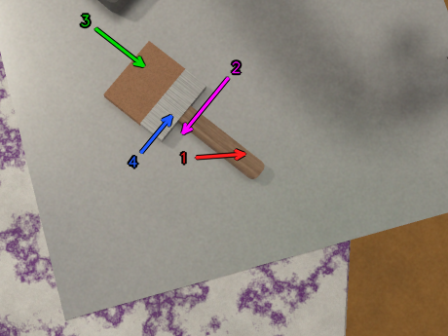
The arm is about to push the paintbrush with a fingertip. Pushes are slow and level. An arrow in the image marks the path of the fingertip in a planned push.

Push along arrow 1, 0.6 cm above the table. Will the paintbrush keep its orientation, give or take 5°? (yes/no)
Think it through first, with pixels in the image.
The push goes from (196, 157) to (243, 154).
In the image, it goes mostly right.
The center of mass is at (176, 107).
The push's line passes below the center of mass.
Pushing right, below the center of mass, turns it counterclockwise.
Answer: no
